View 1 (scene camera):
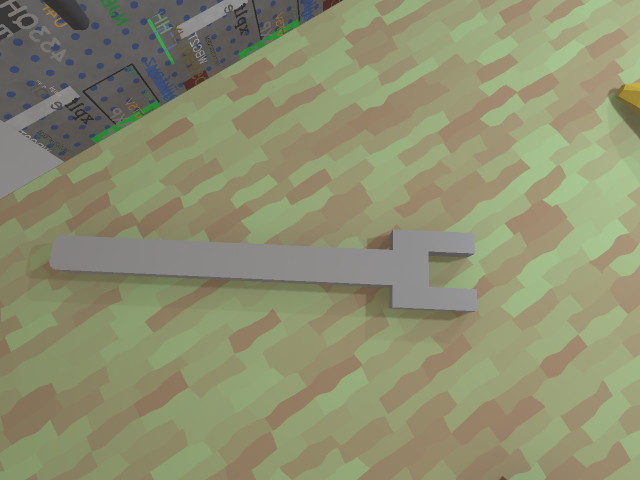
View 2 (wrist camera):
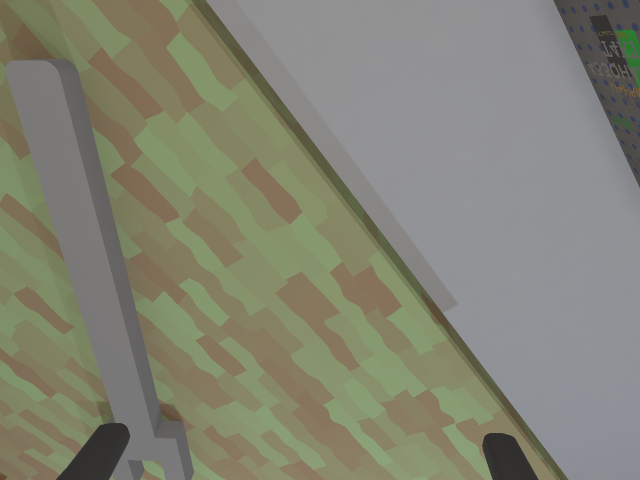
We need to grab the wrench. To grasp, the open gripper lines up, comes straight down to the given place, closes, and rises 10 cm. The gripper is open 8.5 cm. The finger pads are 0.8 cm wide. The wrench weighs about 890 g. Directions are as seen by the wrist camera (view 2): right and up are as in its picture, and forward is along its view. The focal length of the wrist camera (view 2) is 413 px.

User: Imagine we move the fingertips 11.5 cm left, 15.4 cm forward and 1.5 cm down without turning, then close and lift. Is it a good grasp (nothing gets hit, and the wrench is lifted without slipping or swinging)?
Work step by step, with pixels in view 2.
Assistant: Open fingertips: [58, 341] and [193, 343]
Their height above the table: 0.7 cm
Way in: clear.
The fingers overlap it by 0.7 cm from their tips.
Width at the pads: 2.3 cm
Once gripped, the pads press on it head-on.
Weight: about 890 g
Center of mass: [117, 341], 0.1 cm horizontally from the middle of where it's gripped
The pads can hold that.
Answer: Yes.

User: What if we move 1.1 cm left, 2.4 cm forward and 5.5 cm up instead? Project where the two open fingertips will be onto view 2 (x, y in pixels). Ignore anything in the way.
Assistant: [130, 213] and [413, 212]

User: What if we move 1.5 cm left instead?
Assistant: [66, 431] and [417, 441]
